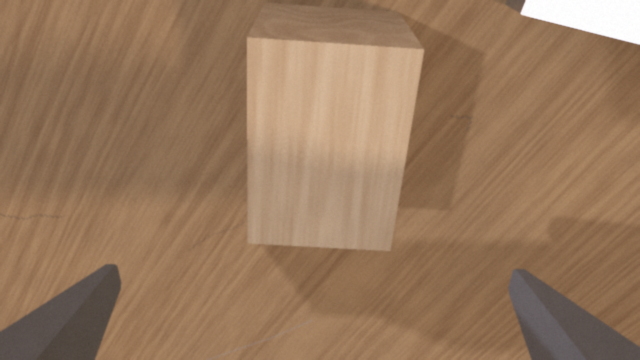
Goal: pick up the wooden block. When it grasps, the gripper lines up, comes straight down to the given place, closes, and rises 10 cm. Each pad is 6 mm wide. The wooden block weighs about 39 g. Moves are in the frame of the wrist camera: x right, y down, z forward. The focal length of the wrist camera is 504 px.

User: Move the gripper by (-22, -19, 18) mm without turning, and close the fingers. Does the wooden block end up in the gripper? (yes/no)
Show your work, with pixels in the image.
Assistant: Open fingertips: (65, 193) and (406, 197)
Their height above the table: 18 mm
Way in: clear.
The fingers overlap it by 19 mm from their tips.
They meet a corner or a slope.
That's too steep for friction to hold.
Answer: no

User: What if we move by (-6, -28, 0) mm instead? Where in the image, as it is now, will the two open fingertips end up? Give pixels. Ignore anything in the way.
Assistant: (95, 157) and (486, 162)

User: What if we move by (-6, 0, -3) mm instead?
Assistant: (88, 276) and (490, 281)

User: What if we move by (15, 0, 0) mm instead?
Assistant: (182, 274) and (573, 278)

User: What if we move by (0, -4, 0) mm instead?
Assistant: (119, 258) and (510, 262)
